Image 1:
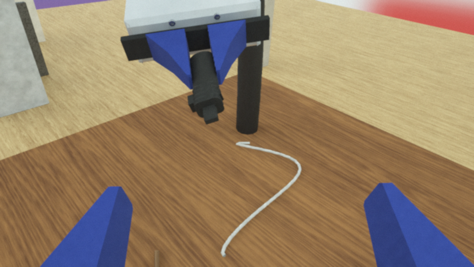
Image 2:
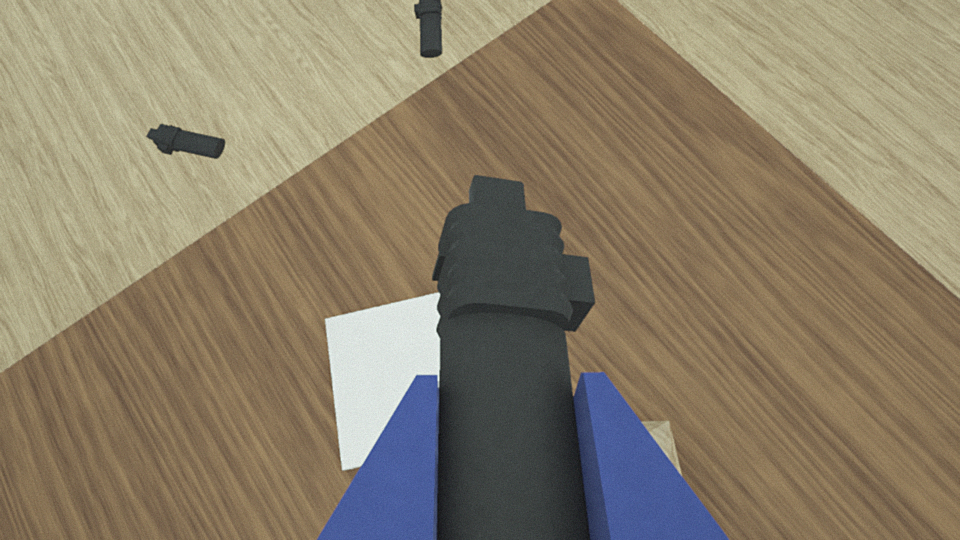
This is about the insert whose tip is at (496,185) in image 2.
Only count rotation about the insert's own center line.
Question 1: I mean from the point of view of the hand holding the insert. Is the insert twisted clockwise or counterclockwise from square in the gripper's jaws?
Clockwise
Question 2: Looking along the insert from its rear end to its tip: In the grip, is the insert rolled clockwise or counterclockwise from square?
Clockwise
